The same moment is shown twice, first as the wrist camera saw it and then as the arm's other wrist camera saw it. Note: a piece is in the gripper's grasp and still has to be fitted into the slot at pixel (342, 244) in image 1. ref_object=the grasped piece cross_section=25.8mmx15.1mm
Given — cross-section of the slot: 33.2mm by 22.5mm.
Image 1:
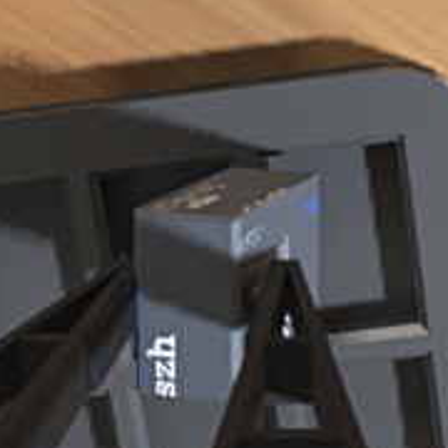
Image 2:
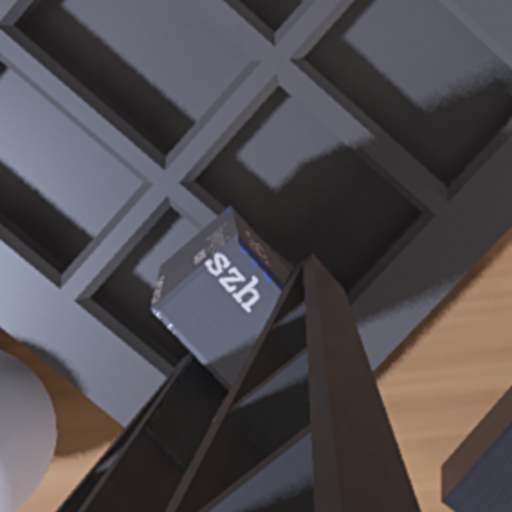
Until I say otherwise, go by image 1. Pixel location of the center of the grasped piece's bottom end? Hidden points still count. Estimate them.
x=276, y=245

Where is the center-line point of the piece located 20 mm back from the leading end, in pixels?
x=230, y=277

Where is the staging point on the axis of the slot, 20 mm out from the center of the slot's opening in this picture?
x=337, y=284

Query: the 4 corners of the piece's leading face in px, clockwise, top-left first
x=238, y=171, x=315, y=176, x=314, y=318, x=238, y=311

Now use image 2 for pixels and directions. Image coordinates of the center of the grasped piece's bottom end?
x=247, y=290

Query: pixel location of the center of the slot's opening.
x=200, y=316

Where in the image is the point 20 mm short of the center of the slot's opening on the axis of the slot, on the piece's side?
x=171, y=358

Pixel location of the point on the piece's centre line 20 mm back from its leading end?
x=252, y=315

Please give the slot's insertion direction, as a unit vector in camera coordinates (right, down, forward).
[0.00, -0.19, 0.98]

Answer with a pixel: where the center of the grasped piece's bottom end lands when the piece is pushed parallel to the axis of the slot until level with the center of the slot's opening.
x=251, y=283

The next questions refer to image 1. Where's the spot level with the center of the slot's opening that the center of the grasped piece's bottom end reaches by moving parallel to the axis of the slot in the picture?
x=279, y=237

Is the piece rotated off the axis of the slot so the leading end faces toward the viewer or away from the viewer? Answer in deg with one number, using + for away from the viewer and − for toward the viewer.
0

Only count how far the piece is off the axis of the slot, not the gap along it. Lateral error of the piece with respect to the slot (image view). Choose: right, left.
Left

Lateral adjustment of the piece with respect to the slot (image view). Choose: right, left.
Right

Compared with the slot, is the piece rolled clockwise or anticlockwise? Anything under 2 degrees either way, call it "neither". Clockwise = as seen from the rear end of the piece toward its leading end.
clockwise

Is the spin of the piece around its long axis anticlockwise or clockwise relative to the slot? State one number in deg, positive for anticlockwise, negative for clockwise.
-8

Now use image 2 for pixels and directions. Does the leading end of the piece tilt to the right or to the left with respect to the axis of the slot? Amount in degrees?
13 degrees left

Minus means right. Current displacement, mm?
-9.1 mm

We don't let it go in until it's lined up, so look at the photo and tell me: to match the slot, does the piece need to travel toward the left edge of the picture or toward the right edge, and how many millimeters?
Toward the left edge, 9.1 mm
